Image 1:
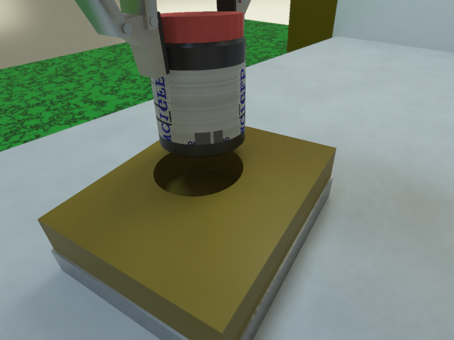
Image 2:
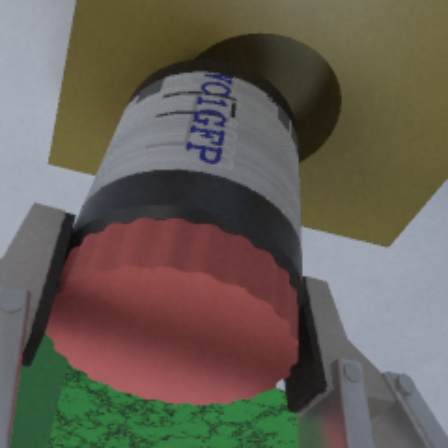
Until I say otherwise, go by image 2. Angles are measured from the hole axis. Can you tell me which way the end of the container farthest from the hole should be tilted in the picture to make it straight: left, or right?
Right

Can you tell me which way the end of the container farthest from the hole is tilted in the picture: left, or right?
Left

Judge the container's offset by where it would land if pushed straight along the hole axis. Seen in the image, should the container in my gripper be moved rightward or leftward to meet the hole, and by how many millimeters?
Rightward, 16.4 mm

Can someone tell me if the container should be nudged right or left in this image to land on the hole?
It should be nudged right.

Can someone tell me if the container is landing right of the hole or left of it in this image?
It's landing left of it.
